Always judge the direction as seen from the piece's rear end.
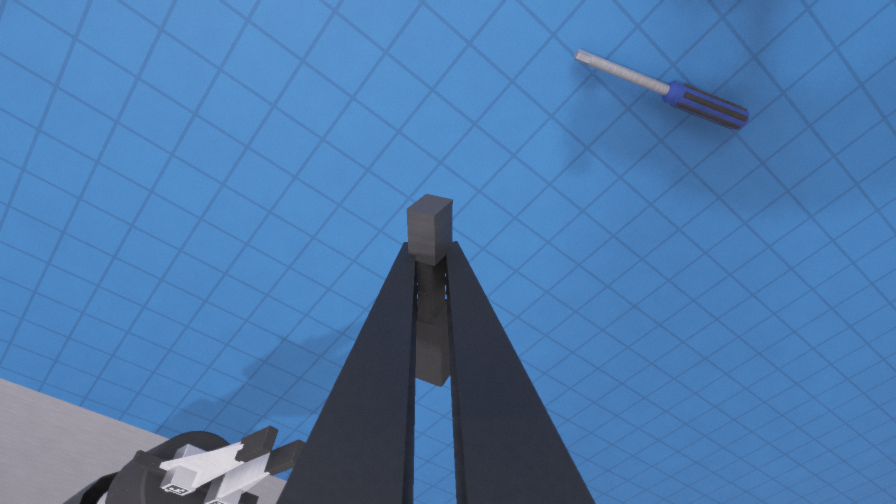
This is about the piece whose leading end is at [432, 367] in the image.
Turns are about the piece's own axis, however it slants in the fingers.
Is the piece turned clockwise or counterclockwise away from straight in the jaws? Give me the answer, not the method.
Clockwise
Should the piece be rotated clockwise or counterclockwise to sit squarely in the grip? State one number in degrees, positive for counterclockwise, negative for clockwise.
29
